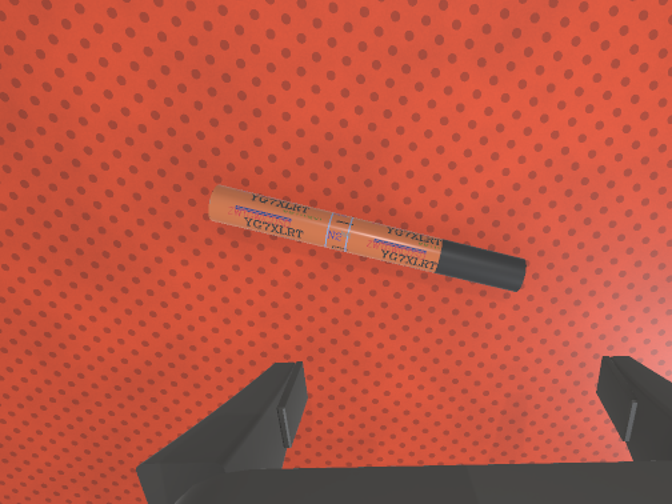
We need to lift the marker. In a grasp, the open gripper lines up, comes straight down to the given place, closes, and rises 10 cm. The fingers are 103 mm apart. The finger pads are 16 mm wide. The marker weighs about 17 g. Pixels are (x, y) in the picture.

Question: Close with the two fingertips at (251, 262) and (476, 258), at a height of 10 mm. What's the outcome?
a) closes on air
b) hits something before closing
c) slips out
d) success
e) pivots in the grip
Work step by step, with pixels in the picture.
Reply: Way in: a finger hits the marker at (478, 271).
Answer: b
